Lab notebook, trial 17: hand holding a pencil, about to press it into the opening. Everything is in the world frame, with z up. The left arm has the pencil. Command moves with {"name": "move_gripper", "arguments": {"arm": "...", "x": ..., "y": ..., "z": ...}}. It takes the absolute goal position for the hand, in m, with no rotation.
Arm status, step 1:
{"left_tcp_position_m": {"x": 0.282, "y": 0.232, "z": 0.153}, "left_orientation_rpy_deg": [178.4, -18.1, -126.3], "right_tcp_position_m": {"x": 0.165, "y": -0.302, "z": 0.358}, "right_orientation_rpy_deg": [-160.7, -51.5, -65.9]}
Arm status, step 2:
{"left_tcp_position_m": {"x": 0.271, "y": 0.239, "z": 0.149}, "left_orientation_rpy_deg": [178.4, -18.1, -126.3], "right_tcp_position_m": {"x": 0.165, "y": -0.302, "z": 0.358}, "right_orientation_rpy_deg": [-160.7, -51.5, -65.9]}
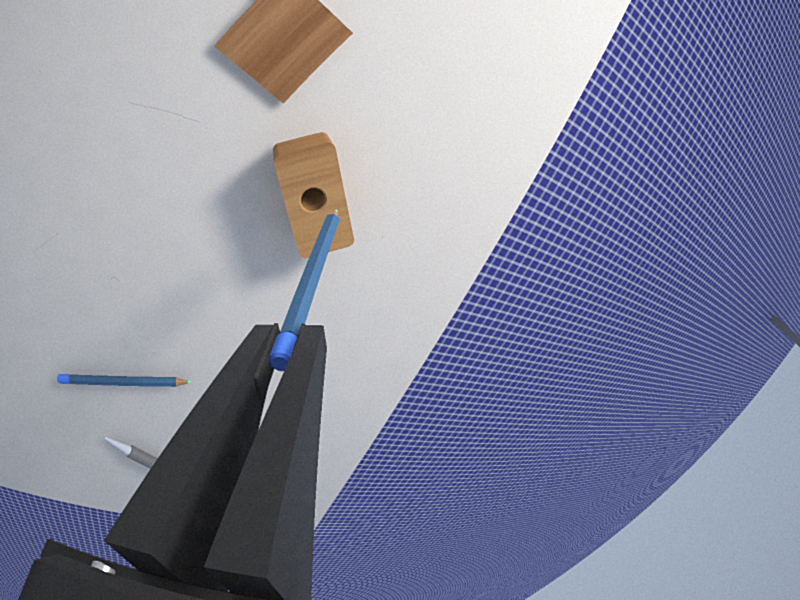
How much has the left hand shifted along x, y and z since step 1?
{"x": -0.011, "y": 0.007, "z": -0.004}
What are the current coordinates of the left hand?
{"x": 0.271, "y": 0.239, "z": 0.149}
